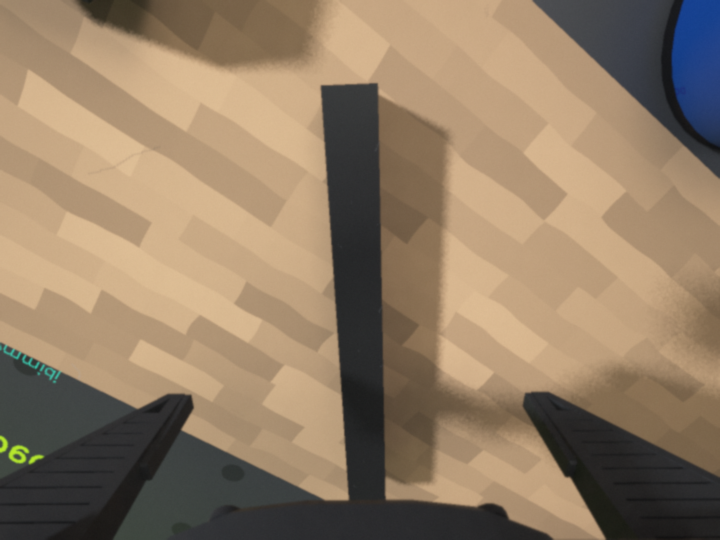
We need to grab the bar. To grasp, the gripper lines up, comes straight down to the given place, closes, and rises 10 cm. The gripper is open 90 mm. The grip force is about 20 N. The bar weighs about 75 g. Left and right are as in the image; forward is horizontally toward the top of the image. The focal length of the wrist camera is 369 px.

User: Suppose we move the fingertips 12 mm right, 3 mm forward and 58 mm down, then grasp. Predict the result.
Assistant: It's held firmly, and lifts cleanly.
